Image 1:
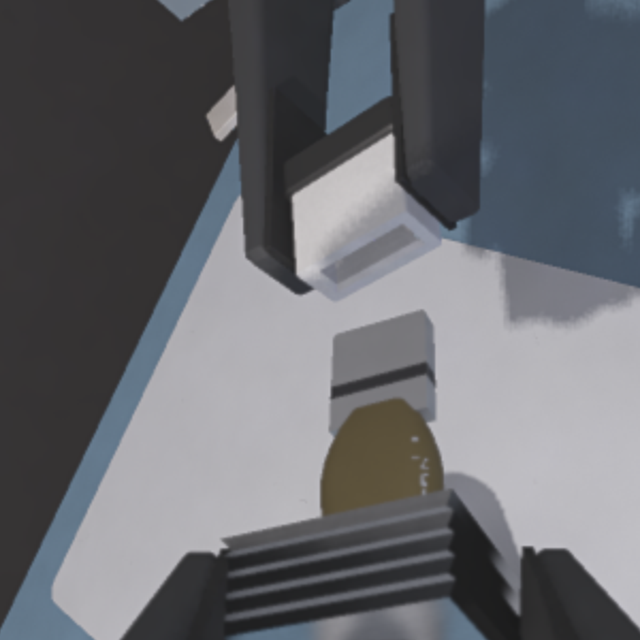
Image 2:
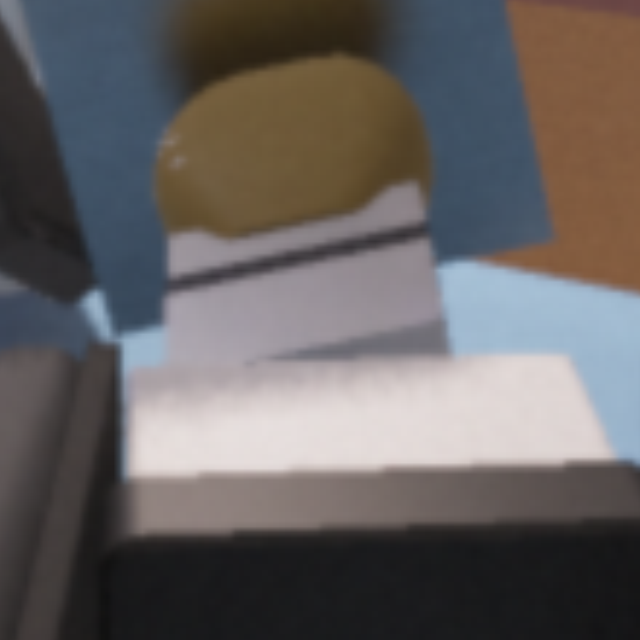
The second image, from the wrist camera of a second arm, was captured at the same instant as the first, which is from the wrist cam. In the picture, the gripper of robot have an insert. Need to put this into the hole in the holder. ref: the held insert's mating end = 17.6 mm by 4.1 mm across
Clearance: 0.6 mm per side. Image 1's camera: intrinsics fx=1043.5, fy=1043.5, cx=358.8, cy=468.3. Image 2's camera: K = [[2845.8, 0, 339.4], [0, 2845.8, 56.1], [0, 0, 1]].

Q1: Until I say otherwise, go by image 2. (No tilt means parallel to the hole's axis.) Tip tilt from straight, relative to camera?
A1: 6° away from the camera.

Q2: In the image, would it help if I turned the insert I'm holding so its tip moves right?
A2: Yes

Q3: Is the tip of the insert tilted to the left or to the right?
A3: The tip is tilted to the left.

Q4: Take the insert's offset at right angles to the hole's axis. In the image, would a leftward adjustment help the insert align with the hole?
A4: No

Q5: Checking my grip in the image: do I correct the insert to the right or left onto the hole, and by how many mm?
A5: Right, 1.2 mm

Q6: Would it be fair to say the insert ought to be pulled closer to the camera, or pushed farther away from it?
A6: pulled

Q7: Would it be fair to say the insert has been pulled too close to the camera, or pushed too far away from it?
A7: pushed
